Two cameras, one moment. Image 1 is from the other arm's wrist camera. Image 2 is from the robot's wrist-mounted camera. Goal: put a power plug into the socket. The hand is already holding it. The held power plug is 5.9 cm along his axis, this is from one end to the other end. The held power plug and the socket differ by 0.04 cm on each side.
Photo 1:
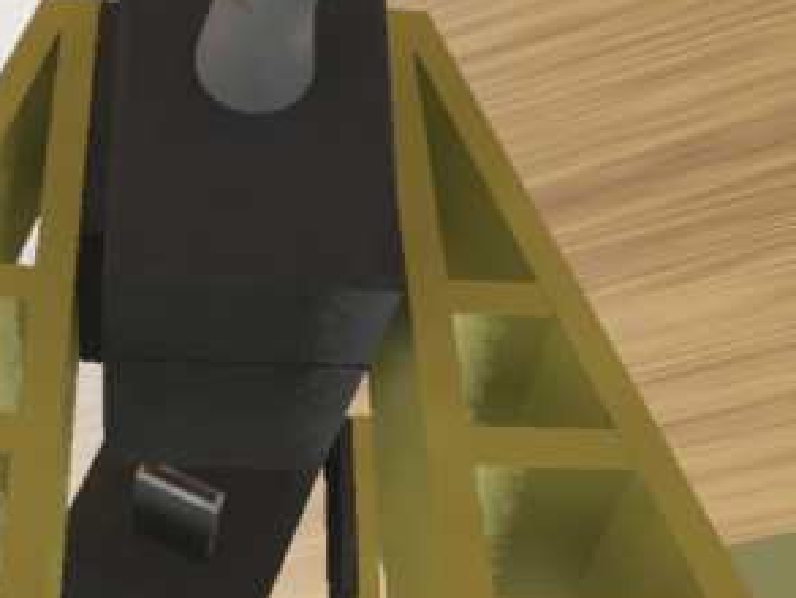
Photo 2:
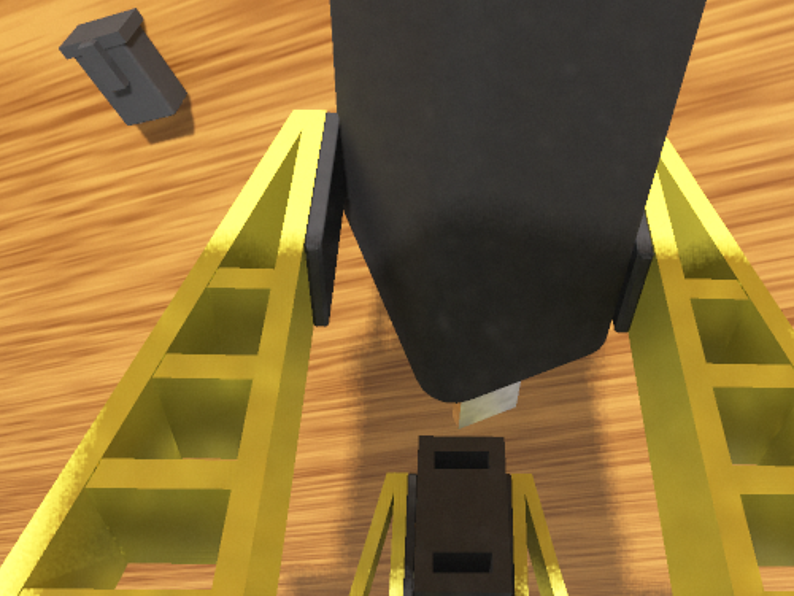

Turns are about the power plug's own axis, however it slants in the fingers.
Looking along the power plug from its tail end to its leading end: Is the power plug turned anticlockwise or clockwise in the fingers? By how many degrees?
Anticlockwise, 23.0°
